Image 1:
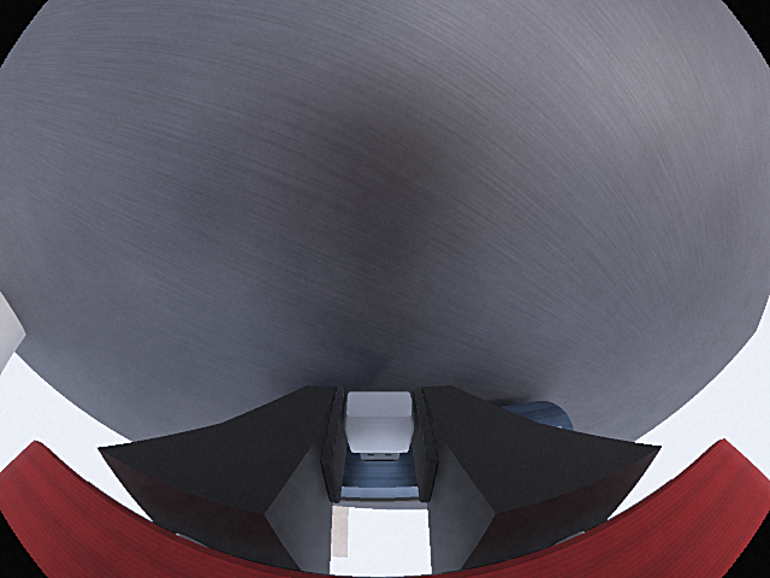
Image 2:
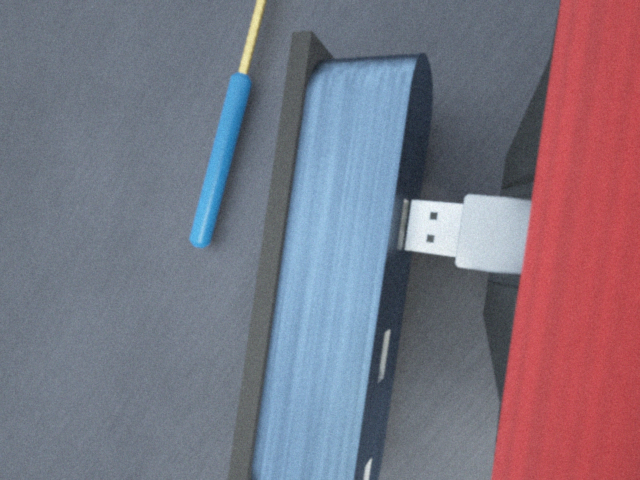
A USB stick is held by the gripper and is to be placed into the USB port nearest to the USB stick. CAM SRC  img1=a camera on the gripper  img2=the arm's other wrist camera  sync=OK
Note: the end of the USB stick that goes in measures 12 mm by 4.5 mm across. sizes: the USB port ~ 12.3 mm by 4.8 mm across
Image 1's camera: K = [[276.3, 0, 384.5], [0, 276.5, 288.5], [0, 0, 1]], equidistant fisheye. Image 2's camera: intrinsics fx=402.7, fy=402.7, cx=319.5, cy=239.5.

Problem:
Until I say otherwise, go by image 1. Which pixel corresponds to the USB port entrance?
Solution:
(379, 454)
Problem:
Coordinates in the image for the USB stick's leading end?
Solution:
(379, 453)
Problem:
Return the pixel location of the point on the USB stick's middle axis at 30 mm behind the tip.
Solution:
(379, 417)
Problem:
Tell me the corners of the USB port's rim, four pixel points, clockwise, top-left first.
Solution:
(361, 448), (398, 448), (398, 461), (361, 461)
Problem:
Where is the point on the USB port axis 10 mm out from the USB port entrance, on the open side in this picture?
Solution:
(379, 445)
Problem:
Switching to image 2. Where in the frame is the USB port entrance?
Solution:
(403, 224)
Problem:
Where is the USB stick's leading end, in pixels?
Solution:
(409, 225)
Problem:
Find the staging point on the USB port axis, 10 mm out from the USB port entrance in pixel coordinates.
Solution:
(445, 229)
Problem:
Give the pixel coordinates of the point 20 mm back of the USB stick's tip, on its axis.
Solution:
(499, 235)
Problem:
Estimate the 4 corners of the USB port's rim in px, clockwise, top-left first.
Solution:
(404, 198), (408, 201), (401, 250), (397, 249)
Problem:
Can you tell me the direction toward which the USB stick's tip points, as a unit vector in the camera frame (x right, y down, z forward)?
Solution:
[-0.90, -0.13, 0.42]
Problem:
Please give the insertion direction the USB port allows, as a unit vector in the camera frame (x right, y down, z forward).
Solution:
[-0.90, -0.13, 0.42]
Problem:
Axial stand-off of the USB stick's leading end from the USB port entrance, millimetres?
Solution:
2 mm
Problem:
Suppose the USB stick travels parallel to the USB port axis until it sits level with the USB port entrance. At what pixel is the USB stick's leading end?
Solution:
(403, 224)
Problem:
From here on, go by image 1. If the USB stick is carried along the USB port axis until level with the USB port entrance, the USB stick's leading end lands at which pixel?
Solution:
(379, 454)
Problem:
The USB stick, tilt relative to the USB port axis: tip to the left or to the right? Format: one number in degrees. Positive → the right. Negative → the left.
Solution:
0
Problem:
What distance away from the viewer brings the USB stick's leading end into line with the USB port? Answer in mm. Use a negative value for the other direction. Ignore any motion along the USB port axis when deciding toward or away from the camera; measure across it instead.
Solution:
0
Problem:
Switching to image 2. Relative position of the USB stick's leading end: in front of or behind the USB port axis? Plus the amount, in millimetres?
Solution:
0 mm
